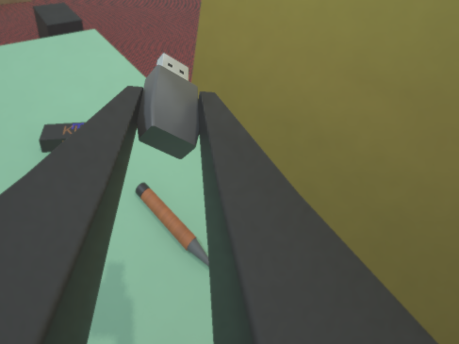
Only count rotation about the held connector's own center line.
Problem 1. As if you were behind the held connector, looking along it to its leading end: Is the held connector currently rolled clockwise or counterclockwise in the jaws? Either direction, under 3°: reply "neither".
clockwise
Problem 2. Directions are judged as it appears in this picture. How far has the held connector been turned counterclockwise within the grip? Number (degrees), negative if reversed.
-31
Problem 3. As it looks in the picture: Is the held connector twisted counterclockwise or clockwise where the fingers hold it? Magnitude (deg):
clockwise, 31°
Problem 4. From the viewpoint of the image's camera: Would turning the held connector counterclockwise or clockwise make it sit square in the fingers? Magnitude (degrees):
counterclockwise, 31°
